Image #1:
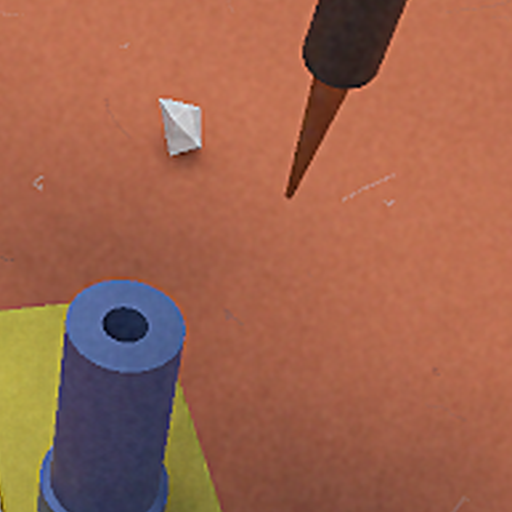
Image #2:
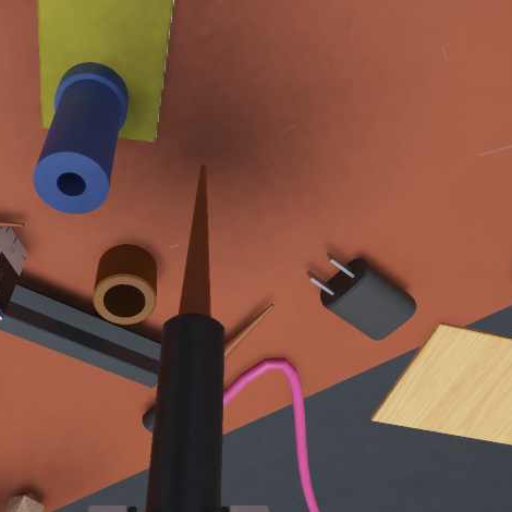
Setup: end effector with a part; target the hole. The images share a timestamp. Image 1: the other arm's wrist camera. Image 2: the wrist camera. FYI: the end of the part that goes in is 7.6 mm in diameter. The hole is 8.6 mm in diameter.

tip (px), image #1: x=288, y=195
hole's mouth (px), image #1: x=125, y=324
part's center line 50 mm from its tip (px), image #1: x=344, y=47
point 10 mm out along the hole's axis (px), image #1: x=130, y=288
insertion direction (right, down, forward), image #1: [-0.05, 0.76, 0.65]
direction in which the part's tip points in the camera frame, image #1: [-0.06, 0.57, 0.82]
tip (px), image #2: x=203, y=166
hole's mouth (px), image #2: x=71, y=184
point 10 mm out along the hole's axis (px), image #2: x=66, y=205
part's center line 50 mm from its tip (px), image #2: x=193, y=340
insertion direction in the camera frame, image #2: [0.00, -0.69, 0.73]
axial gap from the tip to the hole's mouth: 10.4 mm
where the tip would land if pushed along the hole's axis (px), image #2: x=202, y=145
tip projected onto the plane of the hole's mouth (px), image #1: x=281, y=233
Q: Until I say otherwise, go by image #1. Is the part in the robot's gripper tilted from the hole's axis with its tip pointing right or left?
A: left
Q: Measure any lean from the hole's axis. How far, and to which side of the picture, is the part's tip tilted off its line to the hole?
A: 4° to the left
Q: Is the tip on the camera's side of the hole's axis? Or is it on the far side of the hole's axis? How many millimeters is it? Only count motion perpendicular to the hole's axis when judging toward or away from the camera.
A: far side, 31.1 mm
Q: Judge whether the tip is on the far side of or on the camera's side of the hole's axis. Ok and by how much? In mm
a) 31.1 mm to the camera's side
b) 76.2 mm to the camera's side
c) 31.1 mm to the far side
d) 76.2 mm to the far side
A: c
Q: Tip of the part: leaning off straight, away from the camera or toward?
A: Away
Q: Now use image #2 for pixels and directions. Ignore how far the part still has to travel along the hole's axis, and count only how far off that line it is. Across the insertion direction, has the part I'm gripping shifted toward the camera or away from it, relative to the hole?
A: It has shifted toward the camera.
